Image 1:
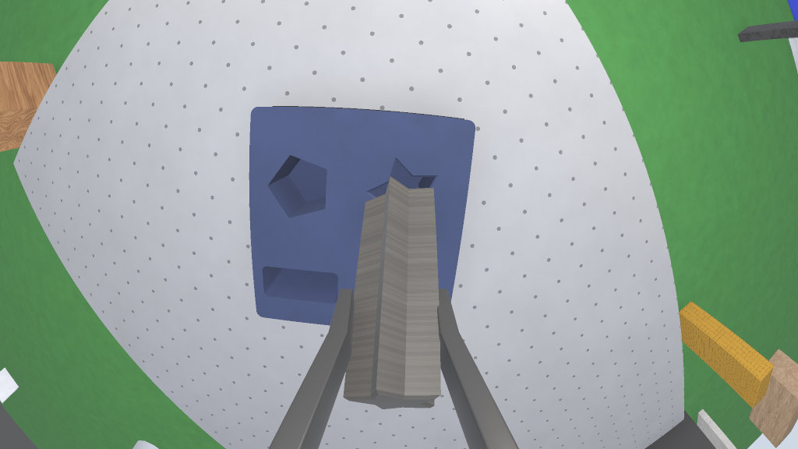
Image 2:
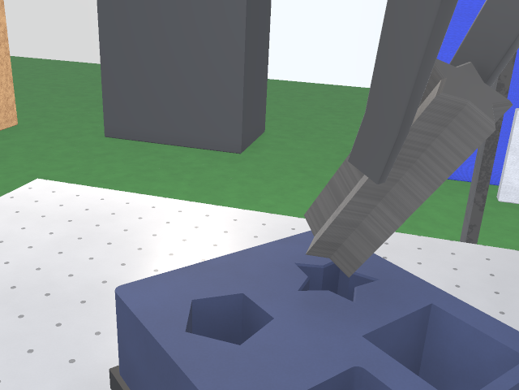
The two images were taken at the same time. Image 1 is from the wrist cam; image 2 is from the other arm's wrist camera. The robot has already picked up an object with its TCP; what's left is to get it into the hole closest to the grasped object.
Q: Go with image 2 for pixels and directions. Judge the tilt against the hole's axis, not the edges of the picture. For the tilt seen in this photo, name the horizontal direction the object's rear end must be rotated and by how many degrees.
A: Left, 24°
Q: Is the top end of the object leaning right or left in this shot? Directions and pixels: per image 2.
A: Right.
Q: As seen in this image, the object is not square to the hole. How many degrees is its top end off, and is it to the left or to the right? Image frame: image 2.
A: 24 degrees, to the right
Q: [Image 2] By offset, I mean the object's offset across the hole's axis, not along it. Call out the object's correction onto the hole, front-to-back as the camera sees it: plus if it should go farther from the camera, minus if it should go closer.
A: +1.0 mm
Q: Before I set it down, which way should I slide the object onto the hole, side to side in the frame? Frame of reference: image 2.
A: Right
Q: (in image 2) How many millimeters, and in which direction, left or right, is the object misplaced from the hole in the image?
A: 1.9 mm, left
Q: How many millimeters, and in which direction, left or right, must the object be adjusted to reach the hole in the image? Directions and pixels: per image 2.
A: 1.9 mm, right
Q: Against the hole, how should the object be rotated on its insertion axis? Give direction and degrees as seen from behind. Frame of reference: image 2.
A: Clockwise 5°
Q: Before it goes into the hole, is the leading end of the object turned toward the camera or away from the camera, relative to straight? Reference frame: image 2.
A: away
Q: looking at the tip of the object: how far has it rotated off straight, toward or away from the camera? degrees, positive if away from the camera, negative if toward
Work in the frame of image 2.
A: +25°
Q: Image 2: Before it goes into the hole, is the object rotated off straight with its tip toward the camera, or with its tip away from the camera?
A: It's rotated with its tip away from the camera.
